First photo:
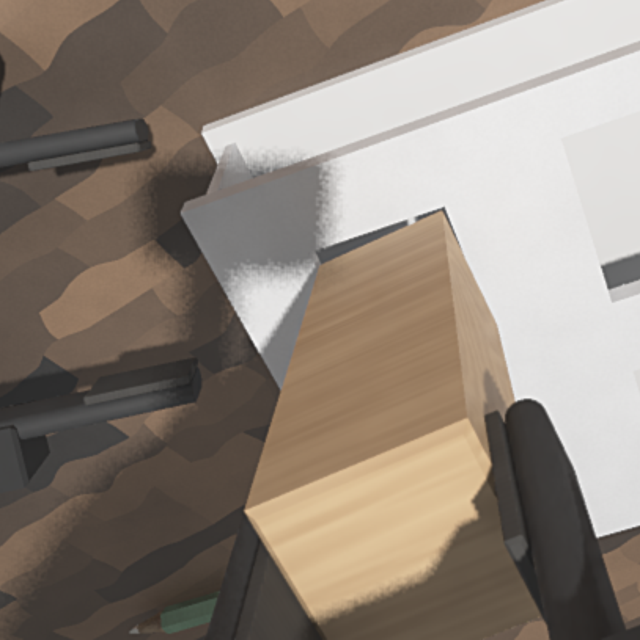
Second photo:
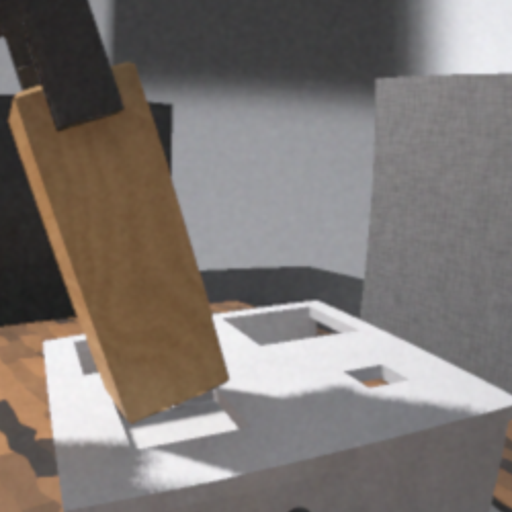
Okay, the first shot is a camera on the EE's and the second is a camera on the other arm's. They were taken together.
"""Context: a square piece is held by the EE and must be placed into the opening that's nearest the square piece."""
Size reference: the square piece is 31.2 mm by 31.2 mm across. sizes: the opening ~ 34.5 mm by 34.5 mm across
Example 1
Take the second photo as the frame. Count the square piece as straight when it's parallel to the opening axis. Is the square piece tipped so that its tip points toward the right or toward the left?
Its tip points toward the right.

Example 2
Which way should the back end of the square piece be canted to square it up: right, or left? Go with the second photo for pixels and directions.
It should be canted right.

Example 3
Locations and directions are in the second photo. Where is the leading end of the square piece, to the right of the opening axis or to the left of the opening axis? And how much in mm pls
left, 3.0 mm

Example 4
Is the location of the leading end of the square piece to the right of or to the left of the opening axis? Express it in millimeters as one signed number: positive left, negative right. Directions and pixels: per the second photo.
+3.0

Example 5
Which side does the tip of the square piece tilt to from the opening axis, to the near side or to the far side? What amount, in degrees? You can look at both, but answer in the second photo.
far side, 1°

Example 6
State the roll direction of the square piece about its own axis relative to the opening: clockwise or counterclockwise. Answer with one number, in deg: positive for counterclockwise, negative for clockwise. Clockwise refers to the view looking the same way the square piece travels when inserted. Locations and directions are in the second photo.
+5

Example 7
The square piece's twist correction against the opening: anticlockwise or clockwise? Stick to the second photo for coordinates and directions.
The twist correction is clockwise.

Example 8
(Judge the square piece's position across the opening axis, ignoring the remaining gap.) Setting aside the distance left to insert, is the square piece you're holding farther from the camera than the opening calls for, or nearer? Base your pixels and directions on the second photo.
Farther

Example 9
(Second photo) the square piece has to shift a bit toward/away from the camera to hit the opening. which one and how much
toward, 2.1 mm
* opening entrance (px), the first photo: (401, 286)
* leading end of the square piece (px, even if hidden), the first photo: (409, 293)
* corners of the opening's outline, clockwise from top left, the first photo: (308, 252), (444, 206), (489, 318), (361, 359)
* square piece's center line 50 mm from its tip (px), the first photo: (408, 401)
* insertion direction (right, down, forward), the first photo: [-0.04, -0.45, 0.89]
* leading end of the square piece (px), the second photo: (164, 388)
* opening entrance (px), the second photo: (177, 413)
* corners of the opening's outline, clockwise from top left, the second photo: (112, 402), (212, 384), (250, 426), (131, 449)
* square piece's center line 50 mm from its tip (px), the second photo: (111, 229)
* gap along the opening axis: 7.8 mm
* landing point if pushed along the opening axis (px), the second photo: (166, 411)
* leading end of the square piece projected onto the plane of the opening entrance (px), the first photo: (408, 275)

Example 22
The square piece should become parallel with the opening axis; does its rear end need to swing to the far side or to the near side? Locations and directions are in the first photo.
far side

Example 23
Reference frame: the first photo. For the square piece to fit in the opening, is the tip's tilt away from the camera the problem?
Yes
